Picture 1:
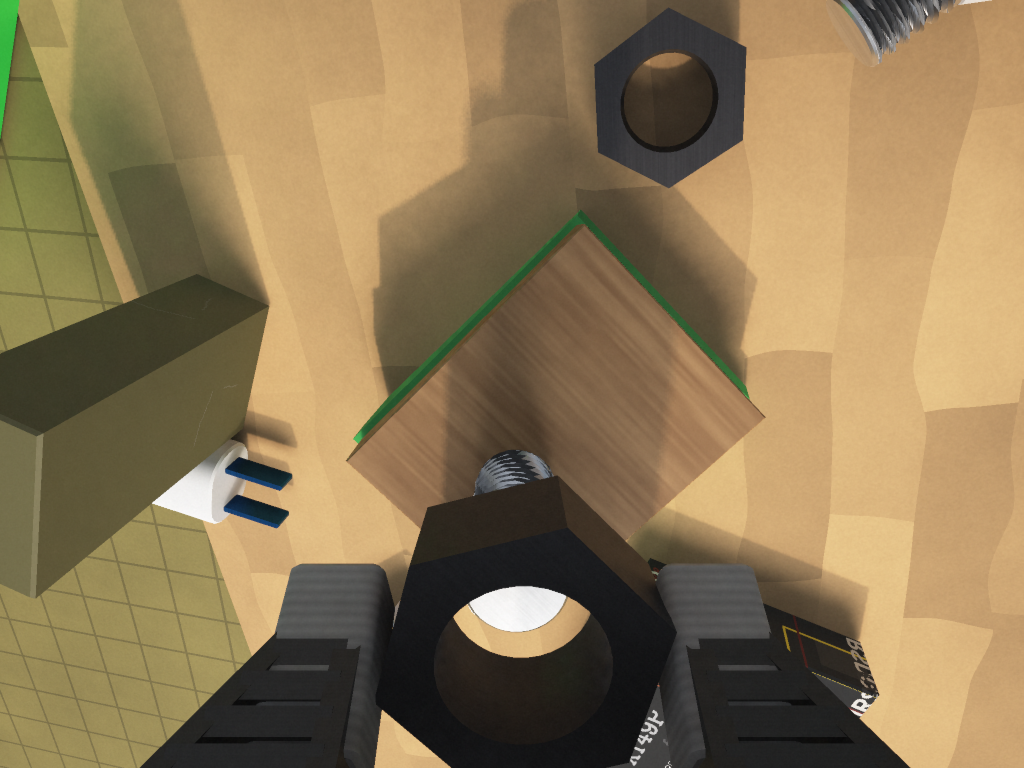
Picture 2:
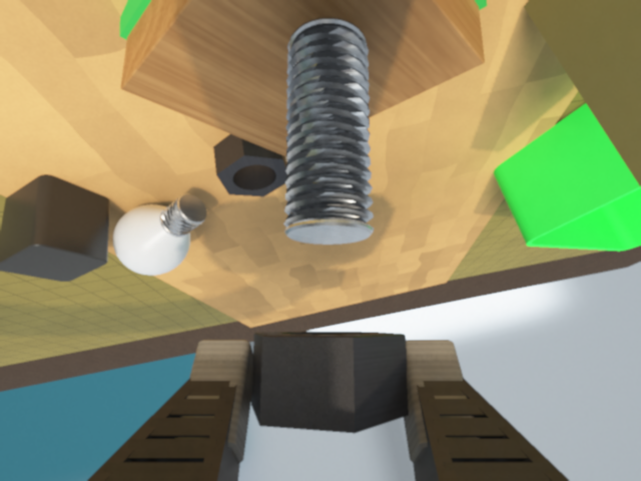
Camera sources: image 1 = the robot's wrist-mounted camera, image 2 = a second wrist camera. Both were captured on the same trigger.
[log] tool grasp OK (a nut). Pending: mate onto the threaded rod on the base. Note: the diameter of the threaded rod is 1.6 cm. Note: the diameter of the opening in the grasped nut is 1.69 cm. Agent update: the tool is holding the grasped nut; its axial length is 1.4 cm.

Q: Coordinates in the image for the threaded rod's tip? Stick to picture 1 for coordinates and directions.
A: [516, 586]
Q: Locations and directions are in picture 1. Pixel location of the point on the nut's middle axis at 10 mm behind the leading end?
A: [522, 644]
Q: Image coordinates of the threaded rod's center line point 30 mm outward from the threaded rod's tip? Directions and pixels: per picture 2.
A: [329, 419]
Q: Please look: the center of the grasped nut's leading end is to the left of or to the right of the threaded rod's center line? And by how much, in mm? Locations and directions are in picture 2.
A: left, 0.6 mm
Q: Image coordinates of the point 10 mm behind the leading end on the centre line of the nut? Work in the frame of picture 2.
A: [326, 388]
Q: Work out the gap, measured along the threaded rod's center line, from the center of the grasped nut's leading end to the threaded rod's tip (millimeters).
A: 16.9 mm
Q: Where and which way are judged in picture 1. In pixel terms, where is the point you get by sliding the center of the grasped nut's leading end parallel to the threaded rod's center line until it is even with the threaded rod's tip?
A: [519, 528]
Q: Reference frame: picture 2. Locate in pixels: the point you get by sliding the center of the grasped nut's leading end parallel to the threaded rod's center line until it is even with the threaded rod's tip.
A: [325, 245]
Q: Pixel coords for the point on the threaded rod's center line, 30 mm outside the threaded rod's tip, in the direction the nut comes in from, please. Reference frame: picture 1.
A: [518, 744]
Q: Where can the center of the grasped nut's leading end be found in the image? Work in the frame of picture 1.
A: [521, 592]
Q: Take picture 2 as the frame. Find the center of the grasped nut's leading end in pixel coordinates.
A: [325, 332]
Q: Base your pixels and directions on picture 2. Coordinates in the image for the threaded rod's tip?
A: [328, 235]
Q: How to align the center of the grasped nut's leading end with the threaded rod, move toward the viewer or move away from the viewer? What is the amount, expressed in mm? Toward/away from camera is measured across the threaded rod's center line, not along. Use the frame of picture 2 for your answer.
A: toward, 8.8 mm
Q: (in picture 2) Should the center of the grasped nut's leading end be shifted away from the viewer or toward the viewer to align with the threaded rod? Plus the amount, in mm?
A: toward, 8.8 mm
